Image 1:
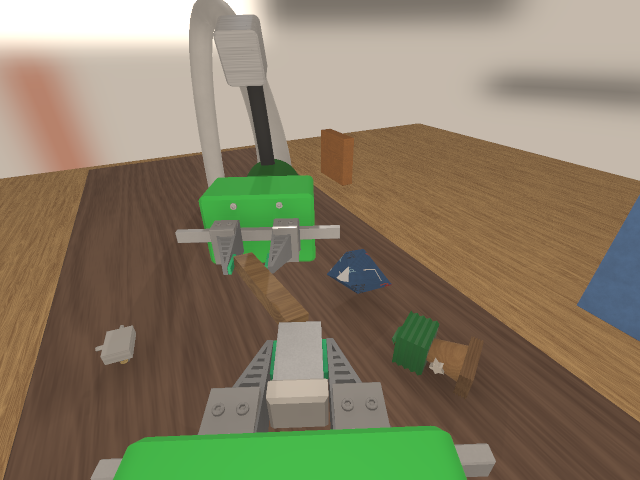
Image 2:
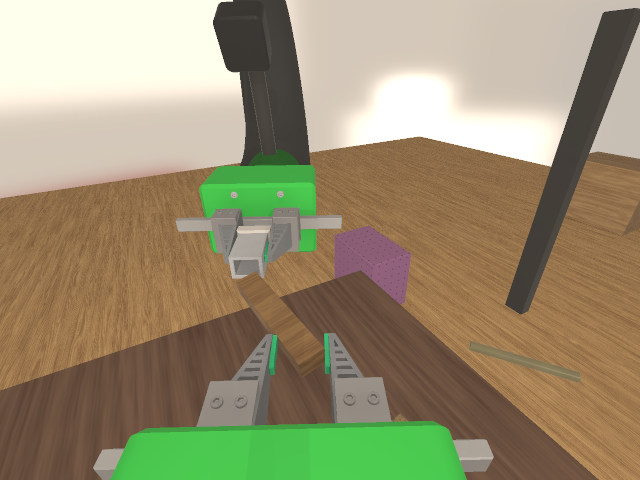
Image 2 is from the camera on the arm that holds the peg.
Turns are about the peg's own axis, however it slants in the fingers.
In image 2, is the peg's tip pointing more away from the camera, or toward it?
Away
